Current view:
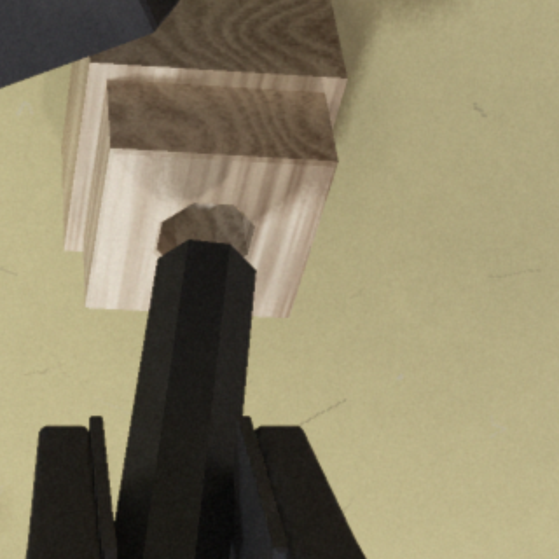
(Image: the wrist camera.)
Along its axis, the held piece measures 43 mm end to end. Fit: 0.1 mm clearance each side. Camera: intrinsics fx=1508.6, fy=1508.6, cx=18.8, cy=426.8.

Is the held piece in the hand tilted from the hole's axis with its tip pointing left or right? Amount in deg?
9° right
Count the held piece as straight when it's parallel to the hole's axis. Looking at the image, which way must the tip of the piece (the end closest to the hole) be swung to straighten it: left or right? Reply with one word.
left
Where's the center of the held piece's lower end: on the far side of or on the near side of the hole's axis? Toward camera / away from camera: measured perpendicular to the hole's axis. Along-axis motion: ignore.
near side
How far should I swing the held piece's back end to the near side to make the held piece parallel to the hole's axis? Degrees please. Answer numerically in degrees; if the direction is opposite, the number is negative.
-6
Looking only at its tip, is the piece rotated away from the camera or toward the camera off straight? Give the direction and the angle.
Away from the camera, 6°
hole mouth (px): (205, 240)
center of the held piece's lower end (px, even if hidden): (205, 276)
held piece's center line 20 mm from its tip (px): (186, 419)
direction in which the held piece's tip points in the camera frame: [0.17, -0.72, 0.68]
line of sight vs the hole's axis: 45°
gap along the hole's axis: 11.7 mm
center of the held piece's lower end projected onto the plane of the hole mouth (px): (196, 196)
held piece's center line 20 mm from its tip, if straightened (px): (221, 432)
